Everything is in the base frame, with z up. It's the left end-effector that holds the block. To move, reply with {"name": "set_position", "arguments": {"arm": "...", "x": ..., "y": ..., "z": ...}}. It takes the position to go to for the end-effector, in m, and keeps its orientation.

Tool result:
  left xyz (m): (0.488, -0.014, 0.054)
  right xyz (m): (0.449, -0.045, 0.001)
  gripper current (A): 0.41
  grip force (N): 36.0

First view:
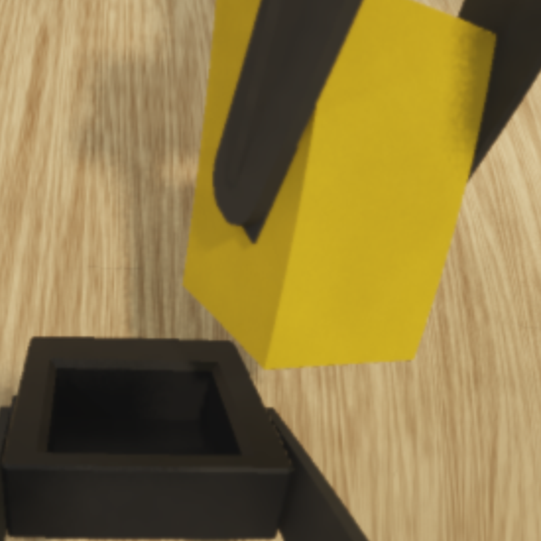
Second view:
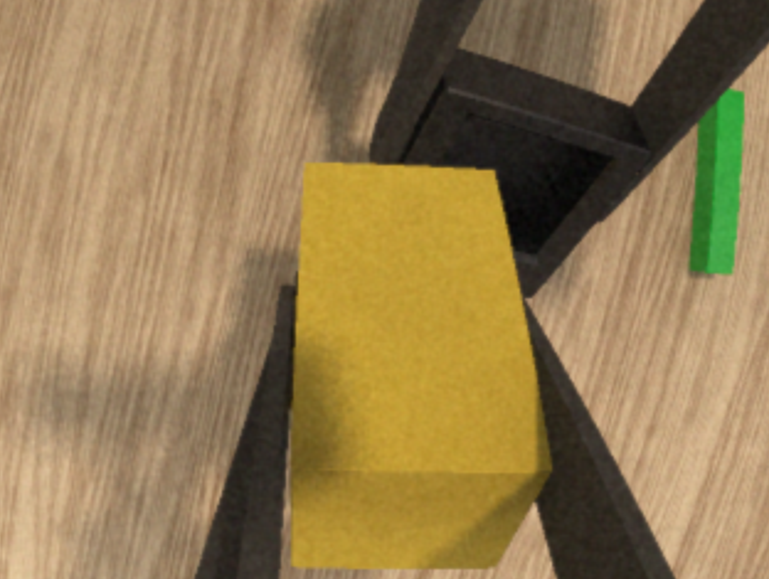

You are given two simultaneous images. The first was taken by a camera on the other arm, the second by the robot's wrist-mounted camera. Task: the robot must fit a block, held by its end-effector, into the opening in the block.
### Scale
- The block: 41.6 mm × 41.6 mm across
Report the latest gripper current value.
0.41 A
